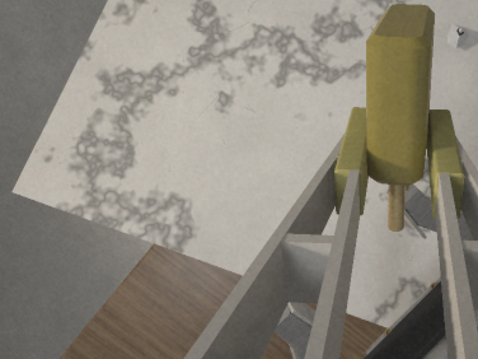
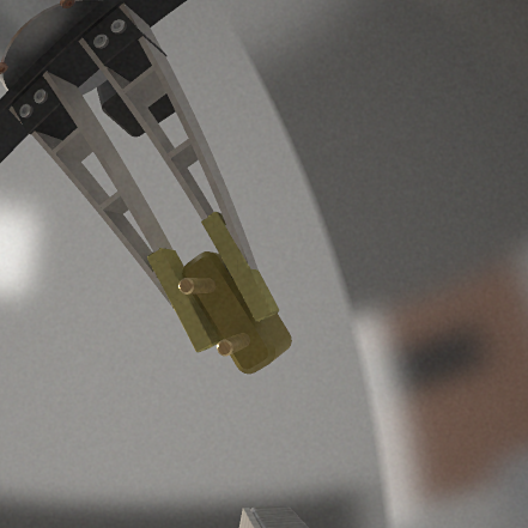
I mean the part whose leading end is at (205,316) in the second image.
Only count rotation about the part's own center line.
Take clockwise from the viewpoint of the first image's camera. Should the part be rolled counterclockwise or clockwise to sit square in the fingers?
counterclockwise
